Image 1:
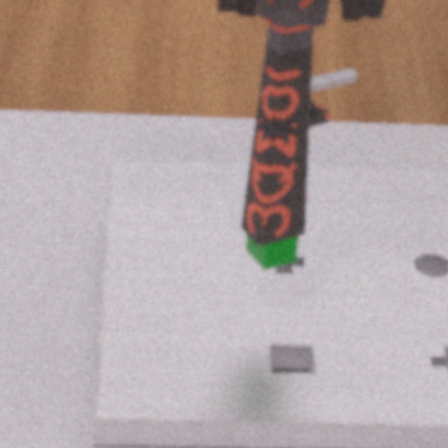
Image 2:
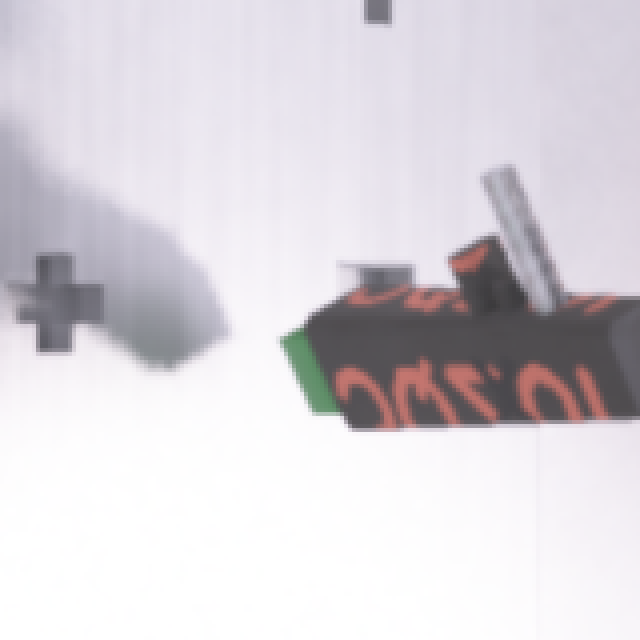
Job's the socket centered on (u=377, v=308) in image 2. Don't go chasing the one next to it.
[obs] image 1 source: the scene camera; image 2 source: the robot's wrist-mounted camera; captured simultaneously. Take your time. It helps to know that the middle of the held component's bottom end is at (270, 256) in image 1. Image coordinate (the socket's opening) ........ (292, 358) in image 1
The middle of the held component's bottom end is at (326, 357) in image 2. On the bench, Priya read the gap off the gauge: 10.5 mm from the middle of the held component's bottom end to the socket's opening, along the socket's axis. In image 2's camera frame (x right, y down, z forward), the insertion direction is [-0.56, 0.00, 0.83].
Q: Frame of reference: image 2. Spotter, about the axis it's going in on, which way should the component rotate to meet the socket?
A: Clockwise
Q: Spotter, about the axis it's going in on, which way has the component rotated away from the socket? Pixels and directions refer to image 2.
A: Counterclockwise
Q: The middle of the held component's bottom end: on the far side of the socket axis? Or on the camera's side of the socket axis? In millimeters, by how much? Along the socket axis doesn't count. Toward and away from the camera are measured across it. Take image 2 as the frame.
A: camera's side, 9.6 mm
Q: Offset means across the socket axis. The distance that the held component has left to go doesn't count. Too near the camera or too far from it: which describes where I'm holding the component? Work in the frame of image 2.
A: Too near the camera.
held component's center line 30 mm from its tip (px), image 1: (287, 71)
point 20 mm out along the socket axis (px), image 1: (304, 241)
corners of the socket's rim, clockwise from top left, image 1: (270, 344), (312, 345), (315, 372), (272, 371)
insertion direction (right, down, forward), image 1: [-0.07, 0.84, 0.53]
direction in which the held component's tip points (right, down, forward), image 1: [-0.07, 0.84, 0.53]
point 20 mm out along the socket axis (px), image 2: (538, 303)
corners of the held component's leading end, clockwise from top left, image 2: (274, 338), (343, 301), (376, 376), (309, 415)
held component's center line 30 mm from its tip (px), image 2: (606, 358)
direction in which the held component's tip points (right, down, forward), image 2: [-0.56, 0.00, 0.83]
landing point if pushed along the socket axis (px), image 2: (251, 357)
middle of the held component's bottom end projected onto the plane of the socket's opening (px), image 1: (265, 315)
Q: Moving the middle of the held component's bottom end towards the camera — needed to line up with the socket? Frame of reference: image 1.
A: yes
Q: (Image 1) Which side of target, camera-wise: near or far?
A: Far.
